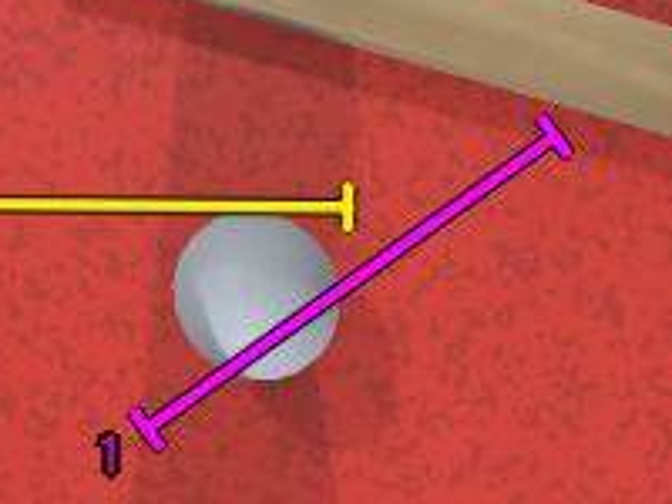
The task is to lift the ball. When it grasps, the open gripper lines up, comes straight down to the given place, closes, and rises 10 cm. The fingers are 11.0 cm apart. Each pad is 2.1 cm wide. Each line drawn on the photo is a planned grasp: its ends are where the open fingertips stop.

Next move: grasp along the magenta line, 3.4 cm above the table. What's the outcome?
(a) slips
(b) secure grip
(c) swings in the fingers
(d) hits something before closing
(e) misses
a
